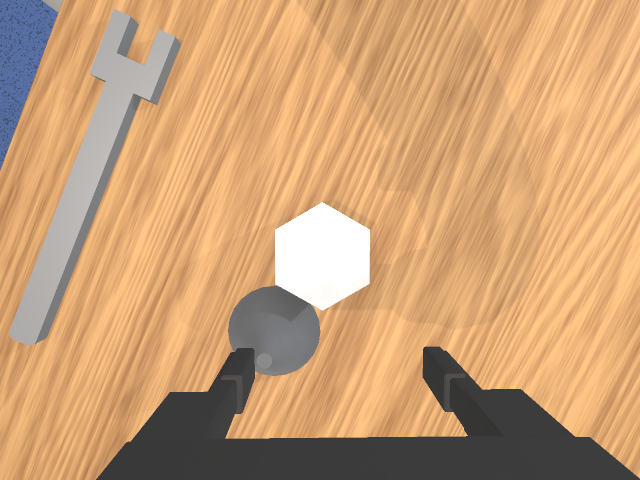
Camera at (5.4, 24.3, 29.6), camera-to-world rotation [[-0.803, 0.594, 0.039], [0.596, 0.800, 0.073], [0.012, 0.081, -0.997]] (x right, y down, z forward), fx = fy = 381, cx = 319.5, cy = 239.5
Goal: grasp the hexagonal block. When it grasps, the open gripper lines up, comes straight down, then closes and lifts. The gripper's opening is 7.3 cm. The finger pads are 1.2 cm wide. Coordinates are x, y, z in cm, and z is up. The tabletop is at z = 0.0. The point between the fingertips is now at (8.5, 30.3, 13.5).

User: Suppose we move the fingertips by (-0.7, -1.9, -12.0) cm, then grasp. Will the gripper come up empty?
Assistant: No.
